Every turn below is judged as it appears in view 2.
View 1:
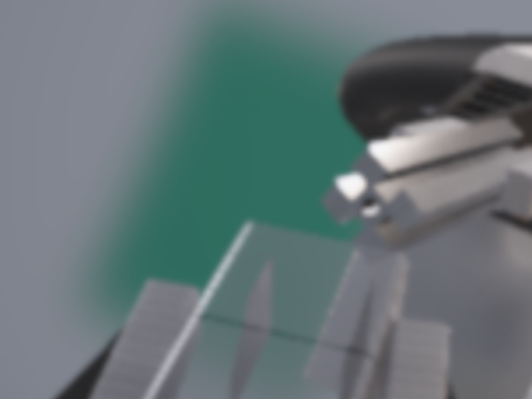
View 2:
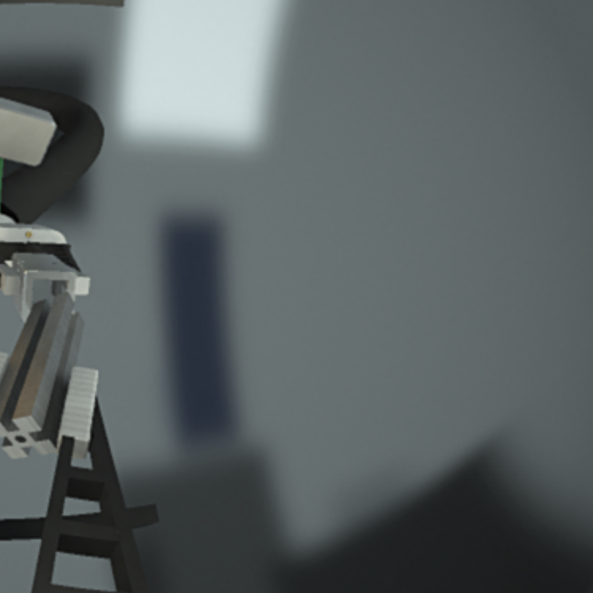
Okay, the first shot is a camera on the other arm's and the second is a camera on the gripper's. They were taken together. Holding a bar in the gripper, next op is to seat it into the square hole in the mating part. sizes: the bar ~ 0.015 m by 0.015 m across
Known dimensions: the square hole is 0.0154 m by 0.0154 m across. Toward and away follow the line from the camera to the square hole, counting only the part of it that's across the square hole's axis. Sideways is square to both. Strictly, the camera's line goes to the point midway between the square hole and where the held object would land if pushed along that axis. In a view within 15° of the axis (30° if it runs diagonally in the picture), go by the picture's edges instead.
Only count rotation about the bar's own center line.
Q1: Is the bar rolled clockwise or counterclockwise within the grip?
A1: counterclockwise
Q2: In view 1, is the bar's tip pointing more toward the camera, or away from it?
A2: toward
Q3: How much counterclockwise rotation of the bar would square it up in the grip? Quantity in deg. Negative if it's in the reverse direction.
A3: -31.4
